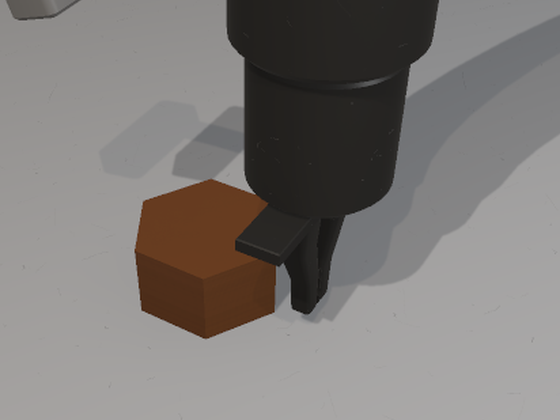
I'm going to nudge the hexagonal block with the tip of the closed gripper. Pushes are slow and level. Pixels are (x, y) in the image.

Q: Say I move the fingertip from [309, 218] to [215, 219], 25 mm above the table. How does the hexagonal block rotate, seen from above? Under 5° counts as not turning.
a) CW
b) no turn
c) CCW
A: c
